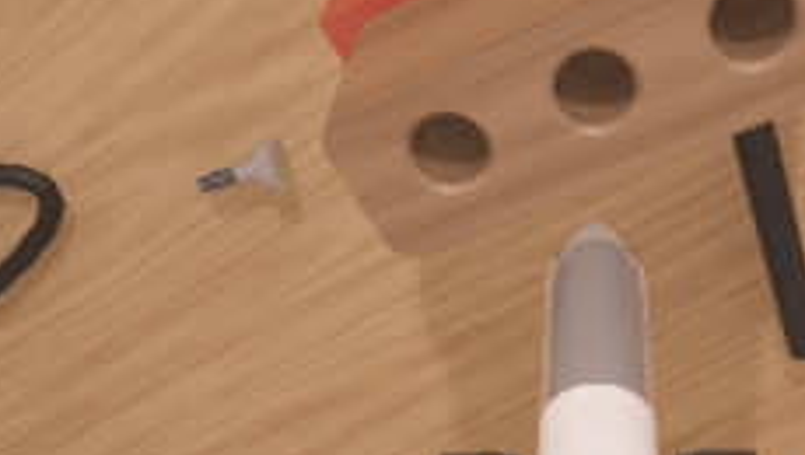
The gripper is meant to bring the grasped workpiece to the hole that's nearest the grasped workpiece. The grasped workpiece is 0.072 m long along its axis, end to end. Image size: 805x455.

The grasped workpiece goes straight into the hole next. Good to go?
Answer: Yes. It's lined up and straight, so push it straight in.
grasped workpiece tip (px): (595, 230)
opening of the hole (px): (594, 92)
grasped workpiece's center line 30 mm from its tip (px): (597, 393)
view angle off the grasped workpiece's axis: 33 deg
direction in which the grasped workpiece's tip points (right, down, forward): [0.02, -0.66, 0.76]
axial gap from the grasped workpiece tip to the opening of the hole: 36.4 mm
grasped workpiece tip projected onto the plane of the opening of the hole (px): (594, 92)
